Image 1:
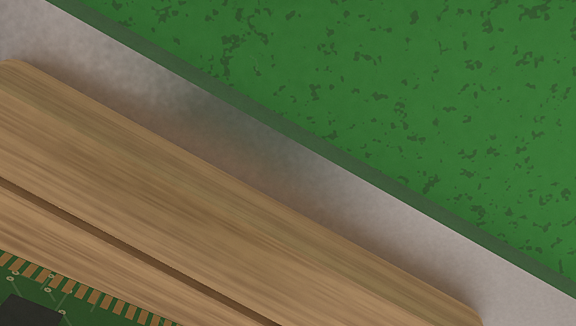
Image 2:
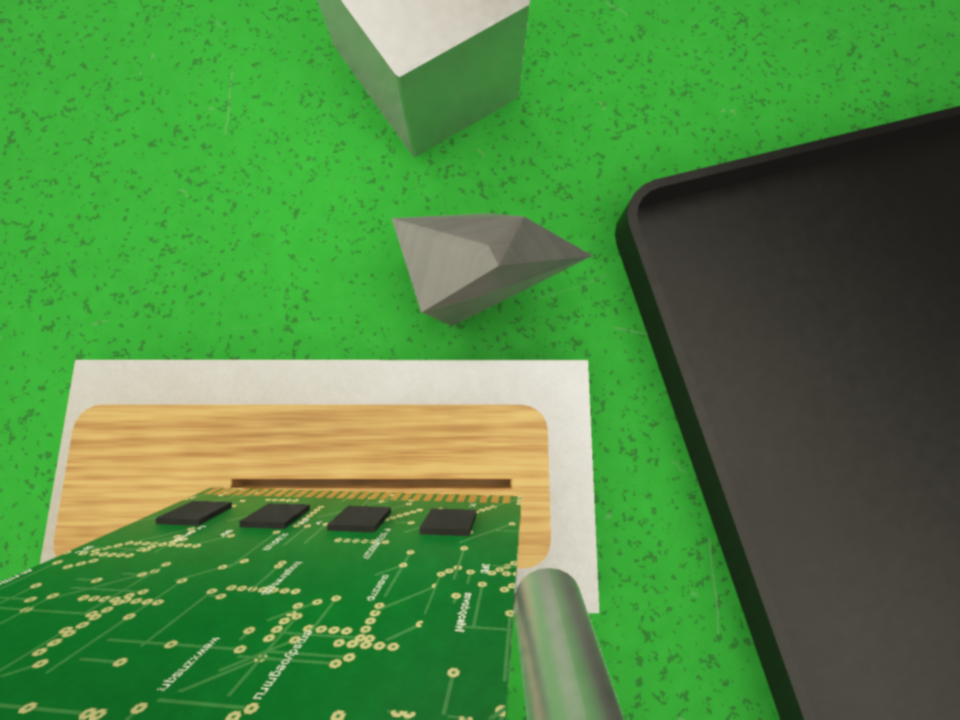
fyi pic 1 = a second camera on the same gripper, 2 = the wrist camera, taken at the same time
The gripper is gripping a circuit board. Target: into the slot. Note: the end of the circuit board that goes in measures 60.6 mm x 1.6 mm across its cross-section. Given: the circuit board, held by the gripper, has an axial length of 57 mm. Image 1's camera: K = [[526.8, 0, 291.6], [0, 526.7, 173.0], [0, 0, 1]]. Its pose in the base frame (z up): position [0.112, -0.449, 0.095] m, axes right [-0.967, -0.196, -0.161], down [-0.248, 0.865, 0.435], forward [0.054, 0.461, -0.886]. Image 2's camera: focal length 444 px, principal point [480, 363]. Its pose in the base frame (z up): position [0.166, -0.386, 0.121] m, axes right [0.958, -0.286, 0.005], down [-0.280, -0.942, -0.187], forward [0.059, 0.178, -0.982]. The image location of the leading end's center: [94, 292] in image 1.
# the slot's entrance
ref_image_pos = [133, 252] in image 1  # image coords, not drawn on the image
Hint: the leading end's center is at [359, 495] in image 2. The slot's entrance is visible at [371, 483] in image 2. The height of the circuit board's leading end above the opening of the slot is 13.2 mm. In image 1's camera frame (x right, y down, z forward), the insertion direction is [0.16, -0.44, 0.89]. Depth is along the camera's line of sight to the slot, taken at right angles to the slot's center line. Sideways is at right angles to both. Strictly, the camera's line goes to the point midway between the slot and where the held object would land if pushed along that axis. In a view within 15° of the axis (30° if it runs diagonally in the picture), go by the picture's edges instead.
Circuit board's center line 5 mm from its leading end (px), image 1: [84, 310]
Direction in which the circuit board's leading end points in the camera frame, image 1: [-0.06, -0.30, 0.95]
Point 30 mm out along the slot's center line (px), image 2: [324, 499]
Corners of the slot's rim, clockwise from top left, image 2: [234, 479], [508, 479], [508, 488], [233, 488]
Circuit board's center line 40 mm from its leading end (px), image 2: [203, 633]
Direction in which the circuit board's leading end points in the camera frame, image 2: [0.12, -0.05, 0.99]
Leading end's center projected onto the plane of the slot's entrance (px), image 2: [375, 489]
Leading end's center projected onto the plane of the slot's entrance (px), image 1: [130, 245]
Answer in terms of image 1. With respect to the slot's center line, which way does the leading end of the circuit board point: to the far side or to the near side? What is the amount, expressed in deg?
Far side, 14 degrees
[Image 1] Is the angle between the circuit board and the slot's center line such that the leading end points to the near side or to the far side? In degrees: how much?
Far side, 14 degrees
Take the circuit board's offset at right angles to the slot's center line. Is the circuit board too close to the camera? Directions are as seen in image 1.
Yes.
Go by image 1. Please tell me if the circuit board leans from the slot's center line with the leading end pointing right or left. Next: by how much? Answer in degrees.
Left, 5 degrees
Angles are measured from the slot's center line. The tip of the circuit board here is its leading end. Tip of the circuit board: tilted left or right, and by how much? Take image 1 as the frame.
Left by 5°
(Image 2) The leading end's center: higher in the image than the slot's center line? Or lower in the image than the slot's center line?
Lower
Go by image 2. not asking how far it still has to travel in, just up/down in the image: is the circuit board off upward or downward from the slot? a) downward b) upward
a
